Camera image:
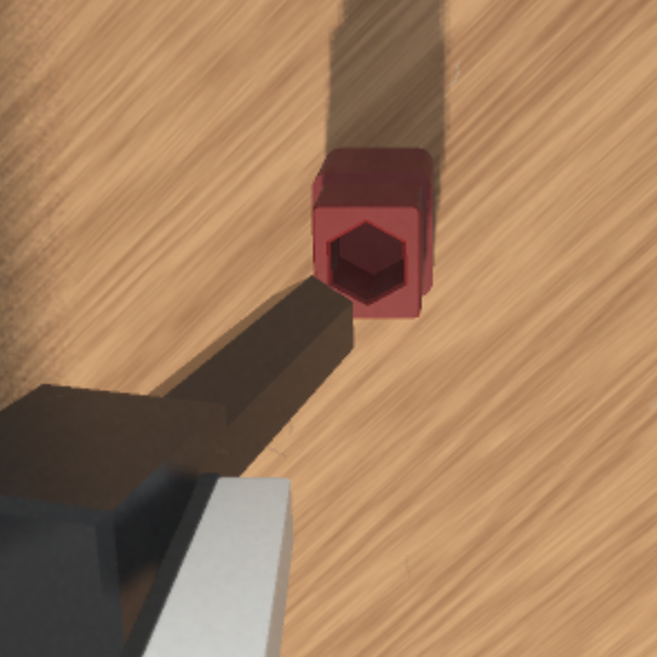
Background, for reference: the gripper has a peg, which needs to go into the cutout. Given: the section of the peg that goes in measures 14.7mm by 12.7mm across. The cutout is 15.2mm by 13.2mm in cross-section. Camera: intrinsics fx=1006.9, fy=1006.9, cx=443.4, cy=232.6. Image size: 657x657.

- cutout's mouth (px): (366, 263)
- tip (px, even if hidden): (315, 319)
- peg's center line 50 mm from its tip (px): (146, 478)
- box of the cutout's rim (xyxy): [330, 225, 403, 300]
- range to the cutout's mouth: 18.3 cm
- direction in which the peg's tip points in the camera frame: [0.24, -0.25, 0.94]
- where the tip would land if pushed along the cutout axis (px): (335, 257)
